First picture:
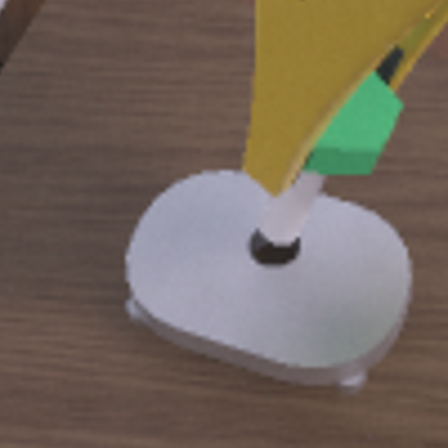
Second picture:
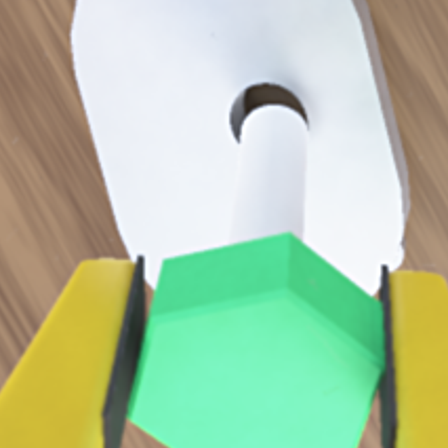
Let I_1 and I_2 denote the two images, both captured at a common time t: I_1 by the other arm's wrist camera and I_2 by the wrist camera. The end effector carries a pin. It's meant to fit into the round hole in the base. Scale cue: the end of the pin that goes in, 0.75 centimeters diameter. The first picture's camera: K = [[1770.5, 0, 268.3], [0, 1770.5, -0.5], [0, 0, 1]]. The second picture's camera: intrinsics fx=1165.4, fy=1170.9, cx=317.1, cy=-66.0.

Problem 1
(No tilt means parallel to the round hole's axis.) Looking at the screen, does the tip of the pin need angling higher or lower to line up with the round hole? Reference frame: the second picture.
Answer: Lower
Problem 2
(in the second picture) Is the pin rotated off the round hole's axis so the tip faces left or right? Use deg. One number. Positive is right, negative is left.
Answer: -11
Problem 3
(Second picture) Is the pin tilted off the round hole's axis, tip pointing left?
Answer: Yes
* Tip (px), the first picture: (278, 227)
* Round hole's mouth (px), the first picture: (274, 245)
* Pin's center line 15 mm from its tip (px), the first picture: (301, 179)
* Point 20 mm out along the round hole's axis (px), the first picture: (269, 180)
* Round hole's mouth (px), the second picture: (268, 121)
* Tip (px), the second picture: (274, 133)
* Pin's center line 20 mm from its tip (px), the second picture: (265, 251)
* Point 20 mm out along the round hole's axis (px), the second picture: (219, 189)
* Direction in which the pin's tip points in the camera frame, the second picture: [0.01, -0.42, 0.91]
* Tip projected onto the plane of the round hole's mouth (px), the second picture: (282, 122)
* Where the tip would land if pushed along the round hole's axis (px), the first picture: (279, 238)
